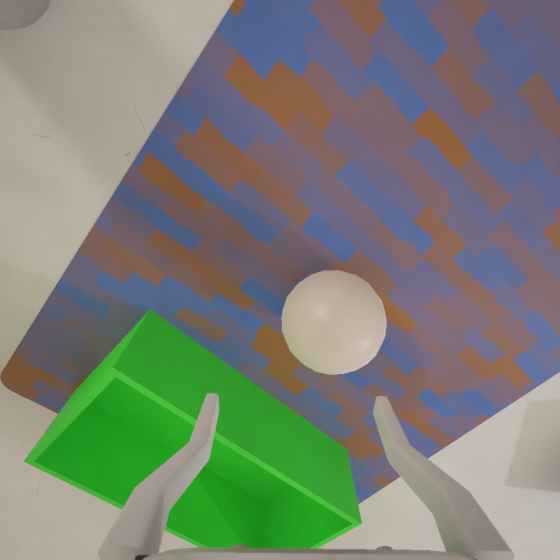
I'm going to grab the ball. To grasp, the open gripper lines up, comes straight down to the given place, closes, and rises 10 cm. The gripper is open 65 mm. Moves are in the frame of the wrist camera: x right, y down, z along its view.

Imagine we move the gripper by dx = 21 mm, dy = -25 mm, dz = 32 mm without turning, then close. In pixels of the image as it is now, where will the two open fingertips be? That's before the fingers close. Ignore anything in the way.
(270, 331) and (398, 333)

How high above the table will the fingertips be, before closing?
31 mm

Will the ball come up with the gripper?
Yes.

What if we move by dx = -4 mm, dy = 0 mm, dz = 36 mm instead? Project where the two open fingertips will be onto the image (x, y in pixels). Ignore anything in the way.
(223, 378) and (348, 381)

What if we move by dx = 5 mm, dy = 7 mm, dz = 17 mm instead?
(235, 406) and (374, 408)
